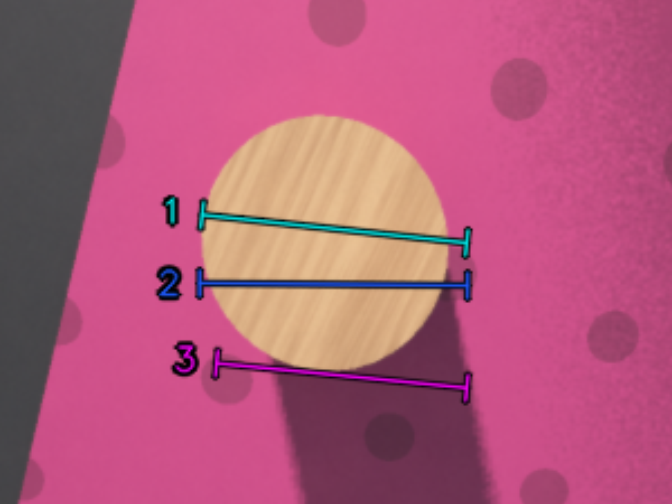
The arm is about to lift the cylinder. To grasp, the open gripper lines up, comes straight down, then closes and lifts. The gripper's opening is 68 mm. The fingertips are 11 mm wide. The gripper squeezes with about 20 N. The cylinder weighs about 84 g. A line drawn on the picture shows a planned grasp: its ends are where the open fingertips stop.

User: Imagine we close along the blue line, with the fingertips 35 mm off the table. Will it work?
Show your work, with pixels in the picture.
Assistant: Open fingertips: [199, 283] and [467, 285]
Way in: clear.
The fingers overlap it by 23 mm from their tips.
Width at the pads: 54 mm
Once gripped, the pads press on it about 10° from head-on.
Weight: about 84 g
Center of mass: [334, 240], 10 mm horizontally from the middle of where it's gripped
The pads can hold that.
Answer: Yes
